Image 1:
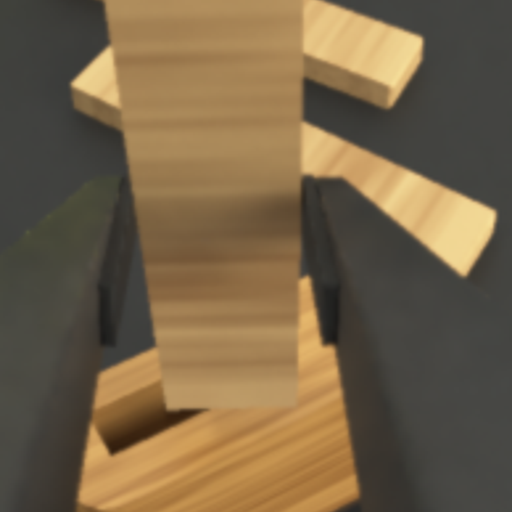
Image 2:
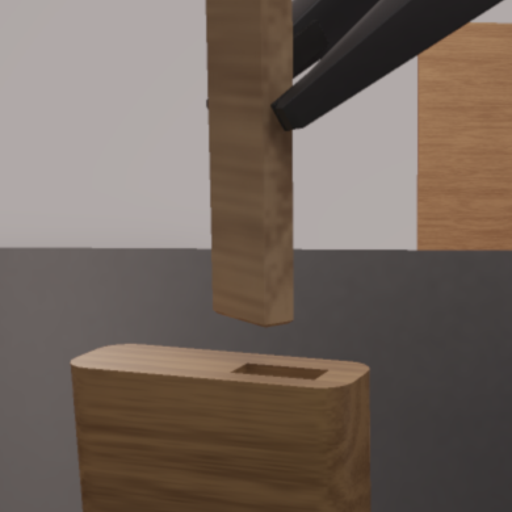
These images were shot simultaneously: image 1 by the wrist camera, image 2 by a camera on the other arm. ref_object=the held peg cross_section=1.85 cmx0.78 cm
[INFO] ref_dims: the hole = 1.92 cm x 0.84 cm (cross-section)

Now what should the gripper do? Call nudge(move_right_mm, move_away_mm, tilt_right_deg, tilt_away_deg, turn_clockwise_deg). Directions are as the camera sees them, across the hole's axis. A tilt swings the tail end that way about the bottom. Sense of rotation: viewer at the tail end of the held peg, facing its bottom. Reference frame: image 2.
nudge(5.4, -10.5, -1, 1, -29)
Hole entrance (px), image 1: [155, 408]
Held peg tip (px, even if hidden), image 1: [231, 387]
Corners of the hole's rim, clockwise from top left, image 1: [86, 413], [198, 361], [224, 402], [110, 456]
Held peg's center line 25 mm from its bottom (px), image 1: [225, 288]
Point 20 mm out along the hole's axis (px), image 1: [146, 335]
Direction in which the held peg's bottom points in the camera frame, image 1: [0.04, 0.61, 0.79]
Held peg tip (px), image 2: [252, 318]
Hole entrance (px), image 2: [280, 371]
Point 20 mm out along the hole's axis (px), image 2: [277, 278]
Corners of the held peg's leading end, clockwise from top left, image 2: [217, 313], [241, 309], [288, 323], [265, 327]
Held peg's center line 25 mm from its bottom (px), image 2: [251, 203]
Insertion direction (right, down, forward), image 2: [-0.02, 0.96, 0.27]
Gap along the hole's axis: 9.3 mm
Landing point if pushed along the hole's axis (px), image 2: [254, 359]
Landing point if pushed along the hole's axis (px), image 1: [232, 418]

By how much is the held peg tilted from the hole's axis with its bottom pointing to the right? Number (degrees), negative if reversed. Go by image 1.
1
